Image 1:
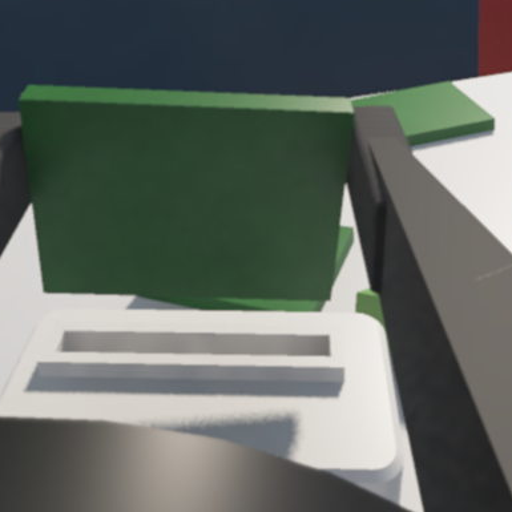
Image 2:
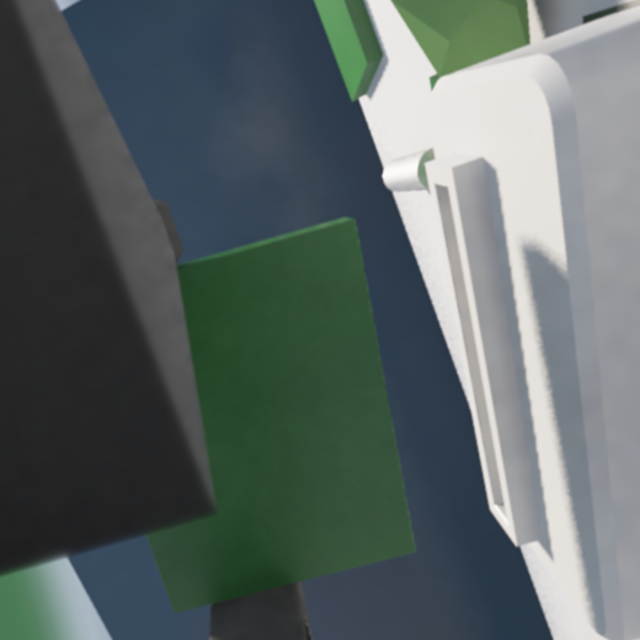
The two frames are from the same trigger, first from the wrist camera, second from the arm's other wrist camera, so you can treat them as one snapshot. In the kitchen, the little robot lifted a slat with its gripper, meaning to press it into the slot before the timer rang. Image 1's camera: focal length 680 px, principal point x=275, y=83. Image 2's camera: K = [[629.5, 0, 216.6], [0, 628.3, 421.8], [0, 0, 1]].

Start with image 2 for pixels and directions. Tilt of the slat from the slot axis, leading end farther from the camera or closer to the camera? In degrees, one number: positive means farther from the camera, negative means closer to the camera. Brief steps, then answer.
If it were straight, the slat would be seen about 83° from end-on
It's seen about 78° from end-on
Its tail end leans 83 - 78 = 5° closer to the camera, so its leading end points farther from the camera
So: 5
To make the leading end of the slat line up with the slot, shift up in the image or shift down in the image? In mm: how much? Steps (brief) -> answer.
Leading end at x=383, y=397, slot at x=474, y=369
Gap along the axis ≈ 17.5 mm
Pushed straight in, it lands at x=474, y=369
Its miss has a component of 0.5 px down in the image
Scale that way ≈ 5.26 px/mm
Offset = 0.5 / 5.26 = 0.1 mm
So: 0.1 mm up
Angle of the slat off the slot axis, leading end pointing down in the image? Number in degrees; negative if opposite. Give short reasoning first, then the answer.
Leading end at x=383, y=397
30 mm back along its center line: x=234, y=437
If it were straight, that would be at x=236, y=441
The difference has a component of 5.0 px up in the image
At about 5.04 px/mm, that's 5.0 / 5.04 = 1.0 mm
Its tail end leans asin(1.0 / 30) = 2° that way, so its leading end points down in the image
So: 2
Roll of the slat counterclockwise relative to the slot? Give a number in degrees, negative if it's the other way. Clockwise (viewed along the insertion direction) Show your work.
Across its leading end, its midline runs from x=350, y=217 to x=411, y=543
Matched to the slot, that would run from x=353, y=218 to x=408, y=538
So it's rolled about 3° counterclockwise
So: 3
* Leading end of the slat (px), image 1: x=189, y=288
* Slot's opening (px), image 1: x=193, y=343
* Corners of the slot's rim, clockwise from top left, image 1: x=63, y=331, x=329, y=335, x=330, y=356, x=54, y=351
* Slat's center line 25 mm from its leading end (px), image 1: x=189, y=205
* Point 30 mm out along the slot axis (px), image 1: x=186, y=245
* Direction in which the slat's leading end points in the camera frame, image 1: [-0.06, 0.89, 0.45]
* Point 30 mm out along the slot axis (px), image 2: x=321, y=415
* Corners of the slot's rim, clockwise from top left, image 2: x=434, y=184, x=447, y=187, x=507, y=523, x=494, y=505
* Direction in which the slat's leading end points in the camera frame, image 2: [0.96, -0.26, -0.05]
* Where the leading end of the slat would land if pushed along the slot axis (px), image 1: x=193, y=343
